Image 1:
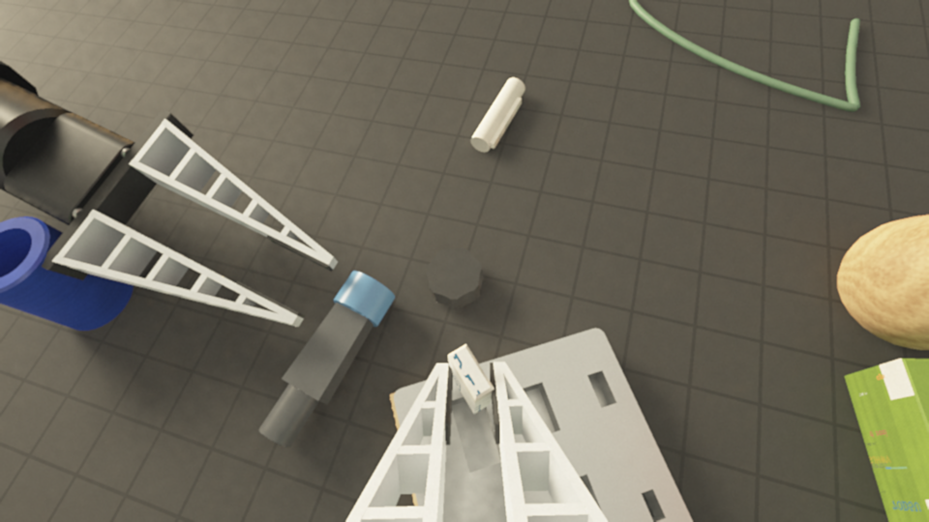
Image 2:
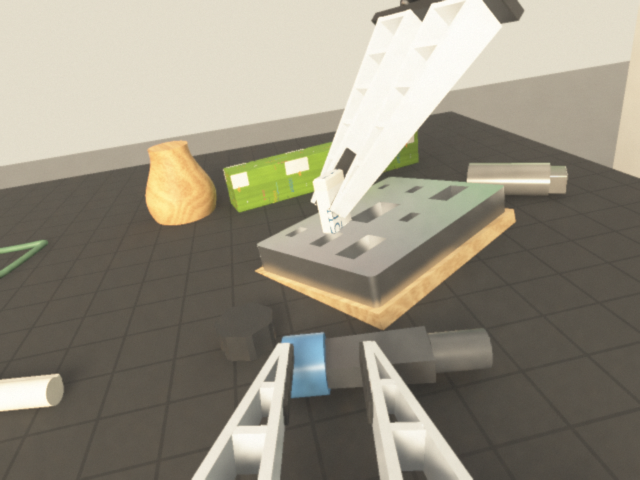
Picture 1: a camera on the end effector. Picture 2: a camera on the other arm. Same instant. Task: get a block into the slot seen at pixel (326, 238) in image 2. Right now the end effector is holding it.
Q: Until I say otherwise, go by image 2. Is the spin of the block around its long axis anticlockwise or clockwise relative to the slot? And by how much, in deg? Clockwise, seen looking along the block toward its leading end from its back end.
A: Anticlockwise, 14.2°
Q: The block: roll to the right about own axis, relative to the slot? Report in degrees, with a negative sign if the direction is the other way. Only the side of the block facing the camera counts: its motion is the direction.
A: 14.2
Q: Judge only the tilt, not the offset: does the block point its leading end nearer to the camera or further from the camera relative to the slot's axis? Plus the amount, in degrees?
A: Nearer, 0.4°
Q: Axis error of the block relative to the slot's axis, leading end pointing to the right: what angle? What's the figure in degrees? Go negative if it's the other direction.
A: 0.3
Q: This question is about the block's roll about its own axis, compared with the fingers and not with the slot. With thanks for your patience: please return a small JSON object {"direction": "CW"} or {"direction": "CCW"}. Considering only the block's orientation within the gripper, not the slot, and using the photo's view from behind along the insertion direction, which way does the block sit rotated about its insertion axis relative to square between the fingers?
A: {"direction": "CCW"}
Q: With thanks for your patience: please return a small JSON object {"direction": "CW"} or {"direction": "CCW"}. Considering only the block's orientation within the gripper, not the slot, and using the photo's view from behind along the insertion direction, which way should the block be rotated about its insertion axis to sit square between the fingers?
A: {"direction": "CW"}
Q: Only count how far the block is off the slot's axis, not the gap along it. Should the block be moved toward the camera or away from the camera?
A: away from the camera
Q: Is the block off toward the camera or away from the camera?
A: toward the camera
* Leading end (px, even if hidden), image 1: (470, 389)
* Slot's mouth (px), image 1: (540, 409)
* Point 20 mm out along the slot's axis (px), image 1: (547, 399)
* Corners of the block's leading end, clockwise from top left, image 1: (453, 375), (465, 368), (486, 403), (474, 411)
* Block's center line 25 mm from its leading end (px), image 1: (470, 373)
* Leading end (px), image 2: (337, 227)
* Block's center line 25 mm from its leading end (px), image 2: (328, 179)
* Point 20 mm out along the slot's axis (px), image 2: (319, 205)
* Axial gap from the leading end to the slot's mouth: 16 mm
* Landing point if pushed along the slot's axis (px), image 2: (343, 255)
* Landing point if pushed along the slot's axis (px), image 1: (470, 397)
